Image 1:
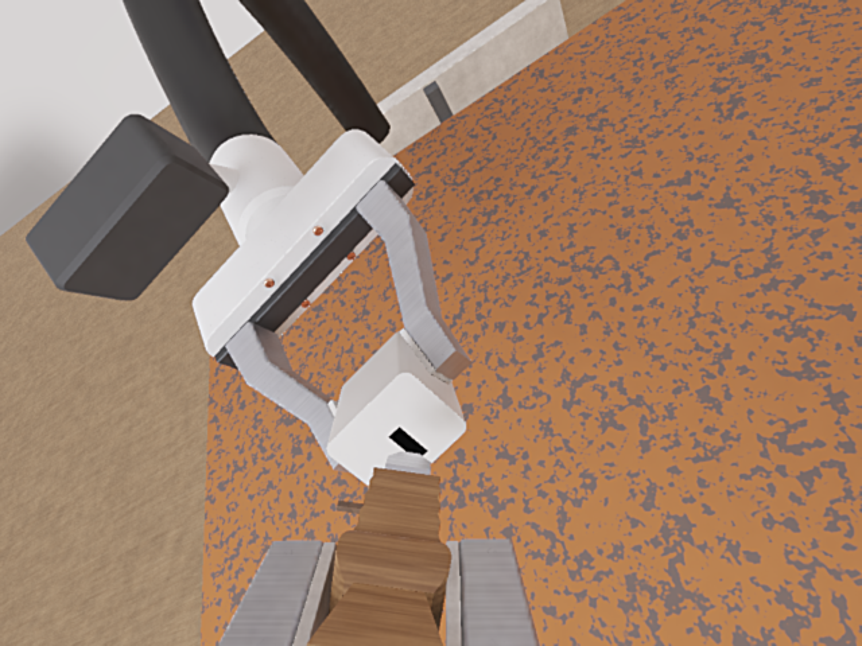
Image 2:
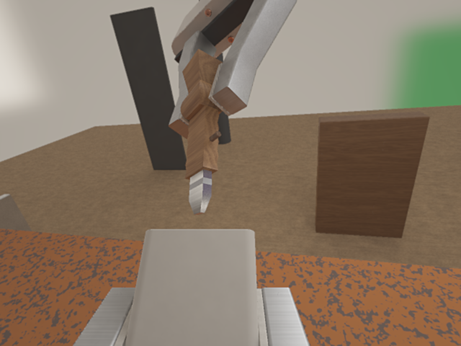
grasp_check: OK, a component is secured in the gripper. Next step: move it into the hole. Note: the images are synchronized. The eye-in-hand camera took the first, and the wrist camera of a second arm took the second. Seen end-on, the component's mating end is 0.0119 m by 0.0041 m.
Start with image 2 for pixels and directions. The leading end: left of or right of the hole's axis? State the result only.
Left
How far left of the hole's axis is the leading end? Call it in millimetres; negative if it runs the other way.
2.3
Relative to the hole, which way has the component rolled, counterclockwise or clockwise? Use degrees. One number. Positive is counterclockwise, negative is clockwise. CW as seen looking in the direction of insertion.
36
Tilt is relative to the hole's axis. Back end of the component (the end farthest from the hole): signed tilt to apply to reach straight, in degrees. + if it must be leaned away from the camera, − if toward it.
9°
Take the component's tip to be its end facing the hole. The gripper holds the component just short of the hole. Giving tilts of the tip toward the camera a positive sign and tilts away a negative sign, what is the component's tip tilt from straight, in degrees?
-9°
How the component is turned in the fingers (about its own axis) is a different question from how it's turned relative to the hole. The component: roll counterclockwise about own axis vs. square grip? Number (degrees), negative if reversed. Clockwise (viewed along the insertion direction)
-10
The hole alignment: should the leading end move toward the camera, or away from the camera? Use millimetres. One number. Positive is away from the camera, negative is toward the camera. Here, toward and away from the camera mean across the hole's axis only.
1.8
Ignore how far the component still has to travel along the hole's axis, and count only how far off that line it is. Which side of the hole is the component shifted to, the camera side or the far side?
The camera side, 1.8 mm.
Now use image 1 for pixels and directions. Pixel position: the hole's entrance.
[408, 444]
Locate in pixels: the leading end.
[409, 455]
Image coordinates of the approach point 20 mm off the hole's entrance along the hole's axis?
[411, 481]
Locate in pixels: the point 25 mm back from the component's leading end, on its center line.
[402, 500]
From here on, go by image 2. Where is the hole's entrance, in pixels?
[202, 243]
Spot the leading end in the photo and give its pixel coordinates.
[199, 213]
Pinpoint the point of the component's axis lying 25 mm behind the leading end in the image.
[201, 158]
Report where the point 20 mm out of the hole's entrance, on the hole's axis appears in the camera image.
[205, 197]
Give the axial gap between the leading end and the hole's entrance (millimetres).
11.9
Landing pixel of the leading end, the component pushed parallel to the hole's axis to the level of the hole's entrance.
[196, 242]
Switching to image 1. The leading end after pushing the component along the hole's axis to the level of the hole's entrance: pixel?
[408, 435]
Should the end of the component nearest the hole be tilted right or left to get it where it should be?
left
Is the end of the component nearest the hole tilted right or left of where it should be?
right
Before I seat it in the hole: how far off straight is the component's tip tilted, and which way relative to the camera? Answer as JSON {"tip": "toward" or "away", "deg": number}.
{"tip": "away", "deg": 7}
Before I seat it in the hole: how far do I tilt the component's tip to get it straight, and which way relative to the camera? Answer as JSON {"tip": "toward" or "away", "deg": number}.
{"tip": "toward", "deg": 7}
